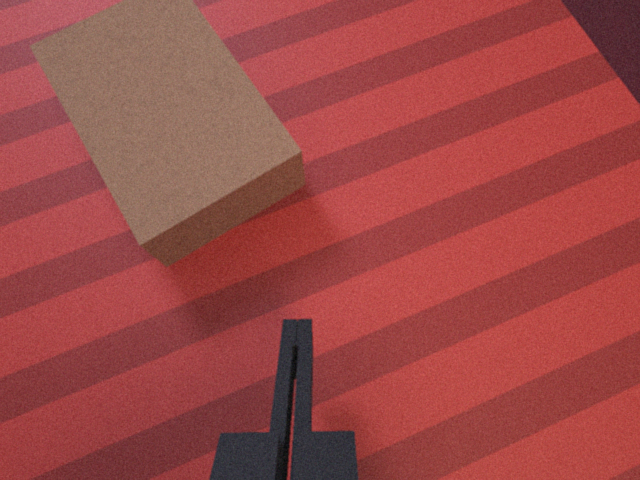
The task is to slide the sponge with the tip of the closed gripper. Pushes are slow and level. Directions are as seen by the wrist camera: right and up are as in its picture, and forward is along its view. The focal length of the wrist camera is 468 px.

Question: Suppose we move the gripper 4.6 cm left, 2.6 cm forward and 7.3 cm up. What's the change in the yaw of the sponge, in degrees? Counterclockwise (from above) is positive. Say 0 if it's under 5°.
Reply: 0

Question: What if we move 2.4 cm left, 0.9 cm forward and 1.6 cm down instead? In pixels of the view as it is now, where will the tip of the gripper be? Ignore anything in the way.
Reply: (233, 374)

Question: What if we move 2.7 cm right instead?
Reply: (375, 335)

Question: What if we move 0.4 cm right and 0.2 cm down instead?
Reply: (311, 340)

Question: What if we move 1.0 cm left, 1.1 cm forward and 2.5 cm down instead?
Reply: (273, 396)

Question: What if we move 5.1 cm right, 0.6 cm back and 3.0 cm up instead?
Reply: (449, 248)
